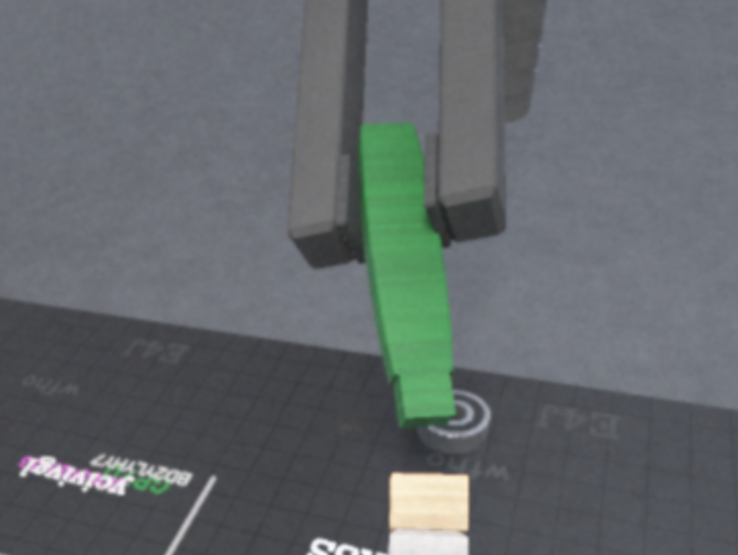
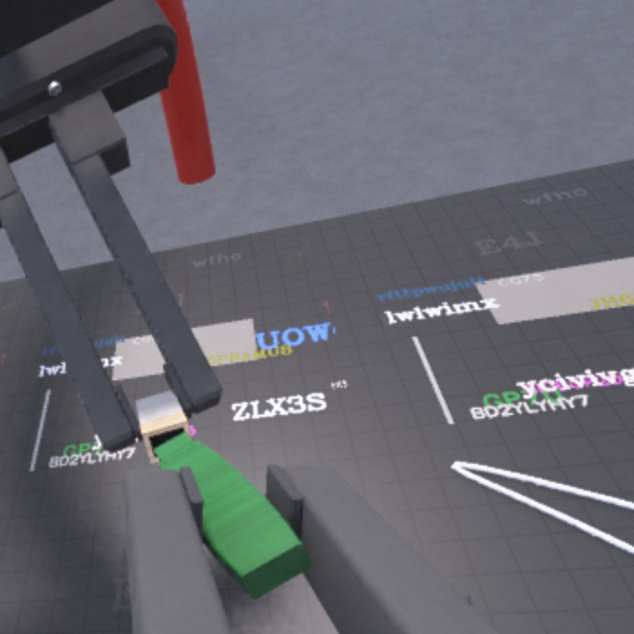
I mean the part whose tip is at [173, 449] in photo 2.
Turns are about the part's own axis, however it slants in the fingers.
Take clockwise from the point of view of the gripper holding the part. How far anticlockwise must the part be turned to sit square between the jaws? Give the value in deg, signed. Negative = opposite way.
-27

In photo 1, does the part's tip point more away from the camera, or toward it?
Toward

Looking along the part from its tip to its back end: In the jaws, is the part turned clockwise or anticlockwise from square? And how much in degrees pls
27° clockwise

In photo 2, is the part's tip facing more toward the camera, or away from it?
Away

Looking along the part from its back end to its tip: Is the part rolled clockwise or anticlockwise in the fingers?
Anticlockwise

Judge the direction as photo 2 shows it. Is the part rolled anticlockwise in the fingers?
Yes
